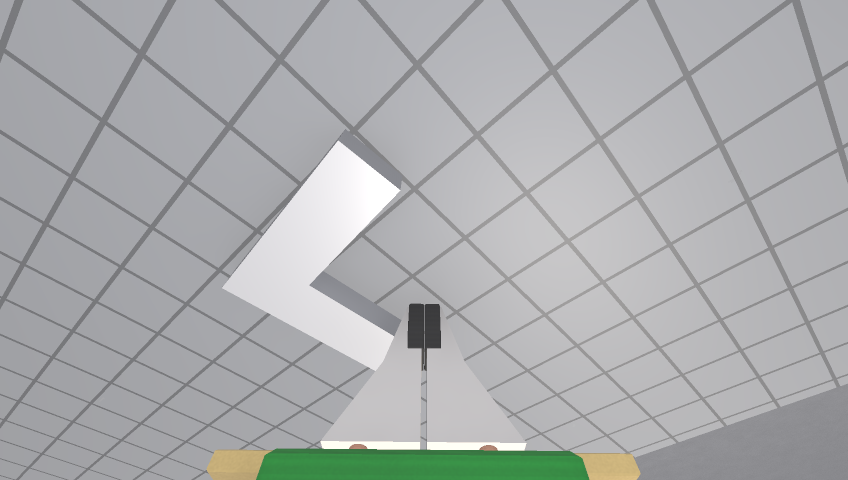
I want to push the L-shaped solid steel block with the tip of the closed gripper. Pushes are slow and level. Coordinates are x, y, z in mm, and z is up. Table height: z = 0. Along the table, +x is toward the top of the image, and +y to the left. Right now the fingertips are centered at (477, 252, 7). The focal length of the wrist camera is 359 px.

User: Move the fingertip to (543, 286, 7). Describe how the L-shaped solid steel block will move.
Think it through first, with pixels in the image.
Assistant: The push goes from (424, 314) to (322, 170).
In the image, it goes mostly up.
The center of mass is at (326, 275).
The push's line passes right of the center of mass.
Pushing up, right of the center of mass, turns it counterclockwise.
Answer: It slides, and turns counterclockwise by about 30° (seen from above).

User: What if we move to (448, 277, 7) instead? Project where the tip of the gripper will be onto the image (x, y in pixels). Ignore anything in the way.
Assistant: (373, 358)

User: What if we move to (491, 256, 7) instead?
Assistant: (415, 289)

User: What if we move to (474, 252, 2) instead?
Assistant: (424, 311)

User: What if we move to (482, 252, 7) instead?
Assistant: (424, 306)
